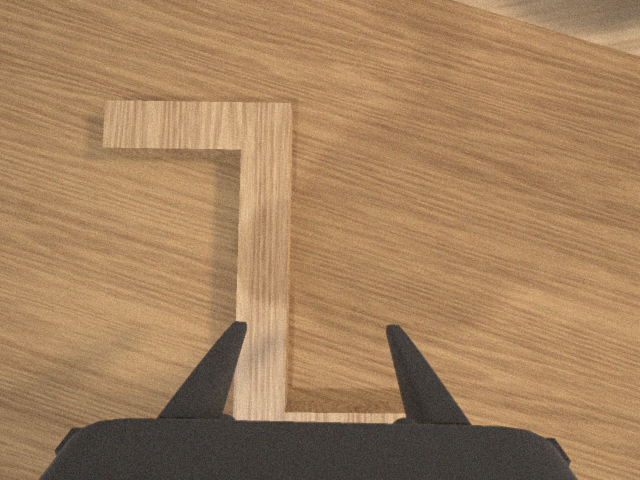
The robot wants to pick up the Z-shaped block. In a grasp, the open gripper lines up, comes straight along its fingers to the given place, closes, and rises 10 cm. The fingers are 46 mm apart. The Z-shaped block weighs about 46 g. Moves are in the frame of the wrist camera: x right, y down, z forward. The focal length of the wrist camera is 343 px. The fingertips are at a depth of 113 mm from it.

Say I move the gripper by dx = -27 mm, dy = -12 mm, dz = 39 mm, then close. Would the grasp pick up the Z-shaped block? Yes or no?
Yes

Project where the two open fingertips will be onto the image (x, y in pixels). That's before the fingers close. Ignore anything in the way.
[204, 277] and [307, 280]

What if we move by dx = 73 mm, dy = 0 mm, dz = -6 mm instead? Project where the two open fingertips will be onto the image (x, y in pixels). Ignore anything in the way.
[475, 330] and [622, 333]

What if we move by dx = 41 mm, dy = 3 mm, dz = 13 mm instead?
[366, 326] and [490, 329]
